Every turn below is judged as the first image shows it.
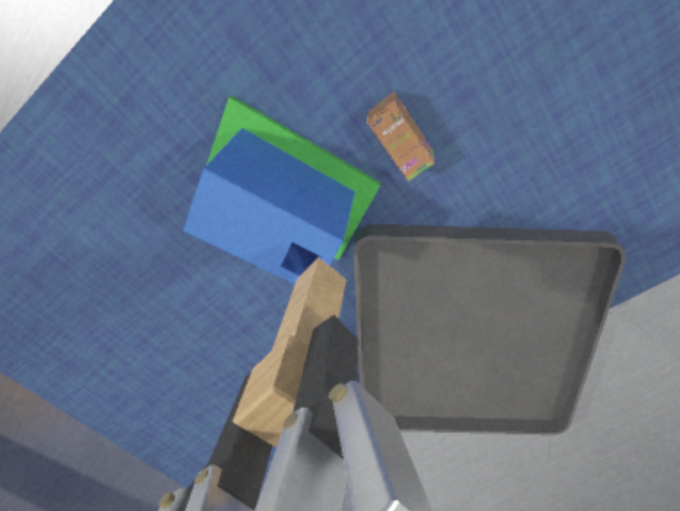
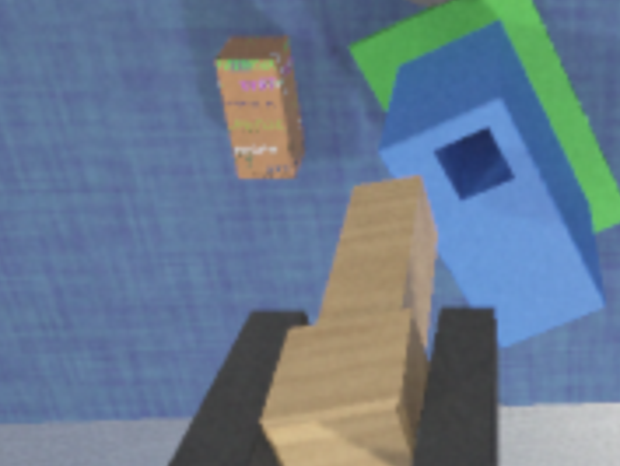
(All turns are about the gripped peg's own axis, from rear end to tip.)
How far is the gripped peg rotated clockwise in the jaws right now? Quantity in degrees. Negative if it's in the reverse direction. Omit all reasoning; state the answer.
-8
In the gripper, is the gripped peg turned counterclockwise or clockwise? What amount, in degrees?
Counterclockwise, 8 degrees
